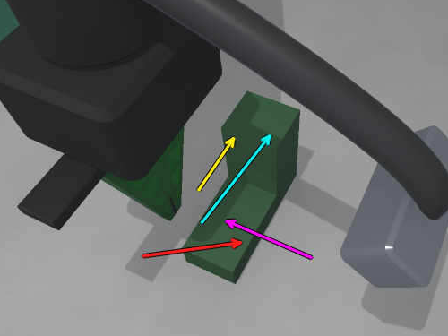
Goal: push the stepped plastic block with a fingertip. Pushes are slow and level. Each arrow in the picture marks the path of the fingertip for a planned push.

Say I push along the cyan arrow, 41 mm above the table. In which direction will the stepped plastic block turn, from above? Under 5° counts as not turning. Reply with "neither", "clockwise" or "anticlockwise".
neither
